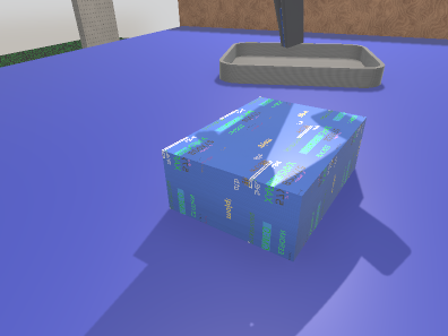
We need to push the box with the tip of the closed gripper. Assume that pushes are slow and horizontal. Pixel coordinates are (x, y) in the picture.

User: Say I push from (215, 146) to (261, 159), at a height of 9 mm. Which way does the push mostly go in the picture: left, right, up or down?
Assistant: right

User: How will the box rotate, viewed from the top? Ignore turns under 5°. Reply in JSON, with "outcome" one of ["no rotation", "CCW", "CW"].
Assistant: {"outcome": "CW"}
